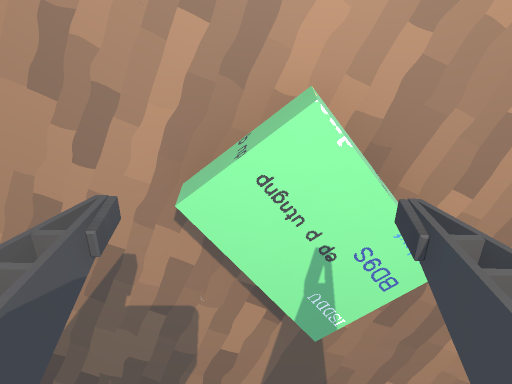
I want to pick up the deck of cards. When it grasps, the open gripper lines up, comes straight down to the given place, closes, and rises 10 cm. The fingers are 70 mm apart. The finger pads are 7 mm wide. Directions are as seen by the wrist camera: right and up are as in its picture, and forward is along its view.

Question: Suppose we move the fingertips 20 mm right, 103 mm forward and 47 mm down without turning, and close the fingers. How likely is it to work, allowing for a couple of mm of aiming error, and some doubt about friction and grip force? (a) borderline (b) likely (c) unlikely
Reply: c

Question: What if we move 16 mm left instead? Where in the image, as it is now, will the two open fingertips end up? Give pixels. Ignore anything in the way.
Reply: (58, 207) and (334, 210)
